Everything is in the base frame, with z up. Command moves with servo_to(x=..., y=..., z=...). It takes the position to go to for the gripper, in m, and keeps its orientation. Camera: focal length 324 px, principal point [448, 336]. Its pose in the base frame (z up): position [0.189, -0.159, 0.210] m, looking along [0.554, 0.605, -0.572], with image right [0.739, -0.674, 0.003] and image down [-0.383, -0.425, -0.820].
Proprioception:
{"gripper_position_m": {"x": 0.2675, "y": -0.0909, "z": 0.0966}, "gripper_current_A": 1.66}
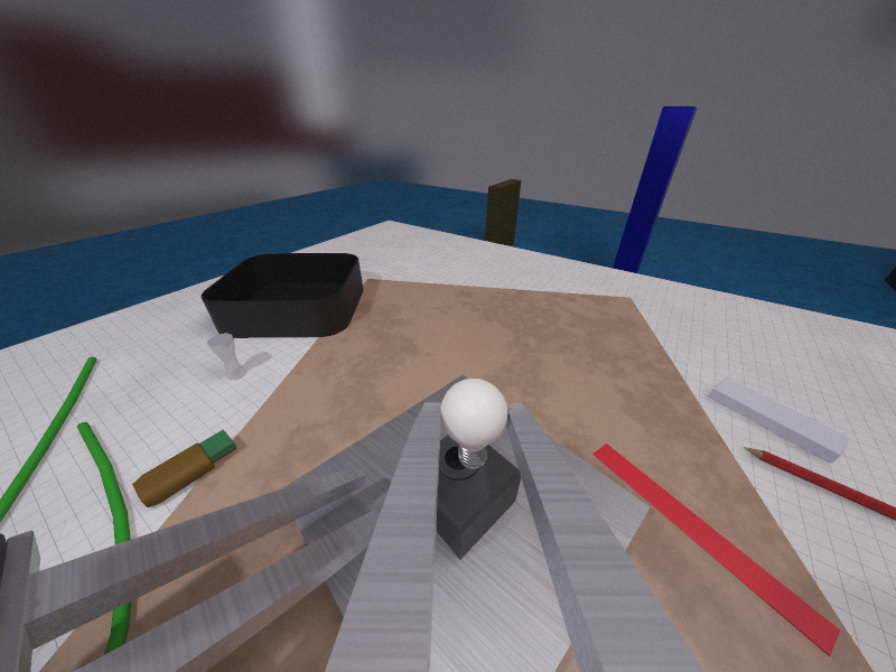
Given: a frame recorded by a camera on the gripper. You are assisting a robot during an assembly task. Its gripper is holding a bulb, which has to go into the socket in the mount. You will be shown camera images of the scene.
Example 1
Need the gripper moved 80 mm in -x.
servo_to(x=0.1875, y=-0.0909, z=0.0966)
